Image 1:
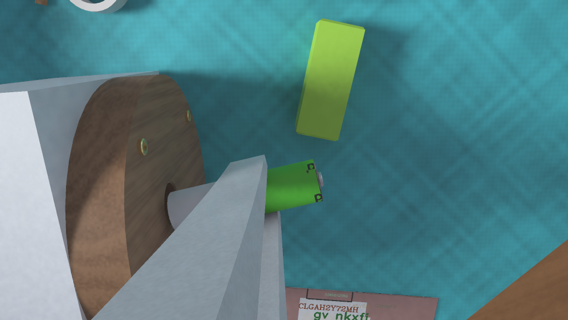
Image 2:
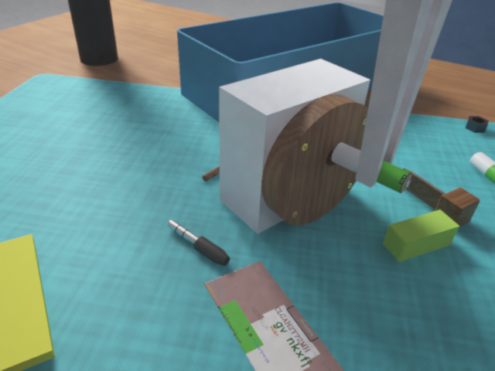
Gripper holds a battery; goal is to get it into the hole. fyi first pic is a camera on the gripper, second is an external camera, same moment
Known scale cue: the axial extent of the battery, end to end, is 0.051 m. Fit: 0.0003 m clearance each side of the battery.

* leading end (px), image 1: [175, 212]
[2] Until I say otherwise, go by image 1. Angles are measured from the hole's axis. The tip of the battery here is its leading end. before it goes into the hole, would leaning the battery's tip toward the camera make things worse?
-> no
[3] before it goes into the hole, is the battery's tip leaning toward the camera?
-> no
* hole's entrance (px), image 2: [334, 156]
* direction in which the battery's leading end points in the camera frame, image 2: [-0.74, -0.43, 0.52]
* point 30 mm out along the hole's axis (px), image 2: [368, 177]
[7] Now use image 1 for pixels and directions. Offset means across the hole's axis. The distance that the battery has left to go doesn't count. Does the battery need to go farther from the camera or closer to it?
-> Farther from the camera, by 5 mm.
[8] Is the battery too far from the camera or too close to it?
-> Too close to the camera, by 5 mm.
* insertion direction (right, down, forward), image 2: [-0.62, -0.50, 0.61]
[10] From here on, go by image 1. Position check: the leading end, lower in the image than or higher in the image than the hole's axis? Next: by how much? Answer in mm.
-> 3 mm lower
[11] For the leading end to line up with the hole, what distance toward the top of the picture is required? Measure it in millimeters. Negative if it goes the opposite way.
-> 3
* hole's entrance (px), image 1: [171, 203]
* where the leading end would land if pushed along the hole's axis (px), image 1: [167, 213]
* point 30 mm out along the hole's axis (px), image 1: [256, 198]
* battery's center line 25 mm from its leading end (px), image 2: [370, 166]
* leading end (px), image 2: [337, 152]
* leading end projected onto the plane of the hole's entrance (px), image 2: [334, 150]
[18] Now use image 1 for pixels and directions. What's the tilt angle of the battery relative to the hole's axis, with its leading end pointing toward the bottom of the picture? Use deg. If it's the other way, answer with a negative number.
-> 9
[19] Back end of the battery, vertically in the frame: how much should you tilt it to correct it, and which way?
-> 9°, down
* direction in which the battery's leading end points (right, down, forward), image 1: [-0.97, 0.23, 0.06]
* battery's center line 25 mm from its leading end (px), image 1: [246, 196]
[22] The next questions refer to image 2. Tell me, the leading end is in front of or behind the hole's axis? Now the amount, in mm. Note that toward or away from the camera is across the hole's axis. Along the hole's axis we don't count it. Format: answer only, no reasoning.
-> 4 mm in front
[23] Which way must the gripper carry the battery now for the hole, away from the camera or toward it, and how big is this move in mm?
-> Away from the camera, 4 mm.
